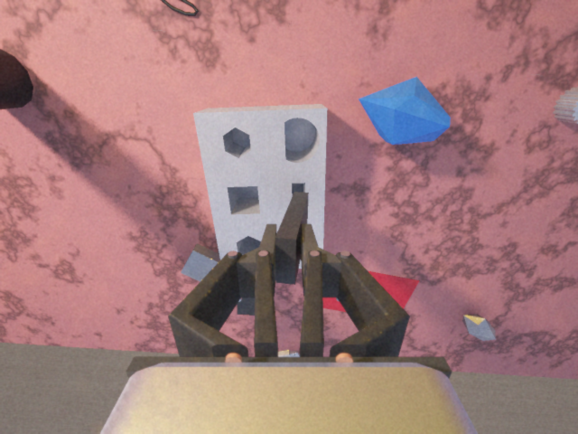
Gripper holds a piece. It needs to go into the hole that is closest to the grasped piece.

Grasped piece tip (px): (301, 209)
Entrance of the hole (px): (298, 199)
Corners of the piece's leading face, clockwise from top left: (294, 191), (308, 192), (307, 226), (293, 225)
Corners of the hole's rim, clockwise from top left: (291, 183), (305, 182), (305, 213), (292, 214)
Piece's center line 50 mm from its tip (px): (292, 239)
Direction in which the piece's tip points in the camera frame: [0.15, -0.41, 0.90]
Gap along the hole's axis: 2.2 cm
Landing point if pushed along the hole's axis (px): (300, 198)
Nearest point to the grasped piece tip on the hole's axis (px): (299, 209)

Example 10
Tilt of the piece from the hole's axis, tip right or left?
Right

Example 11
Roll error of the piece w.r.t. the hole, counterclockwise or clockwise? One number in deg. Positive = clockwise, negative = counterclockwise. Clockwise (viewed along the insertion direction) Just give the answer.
2

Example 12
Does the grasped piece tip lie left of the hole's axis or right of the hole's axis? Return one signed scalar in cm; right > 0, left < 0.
0.1

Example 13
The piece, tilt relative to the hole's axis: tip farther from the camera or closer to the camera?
Farther

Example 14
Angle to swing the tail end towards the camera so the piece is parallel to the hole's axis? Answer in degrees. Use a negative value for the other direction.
-4
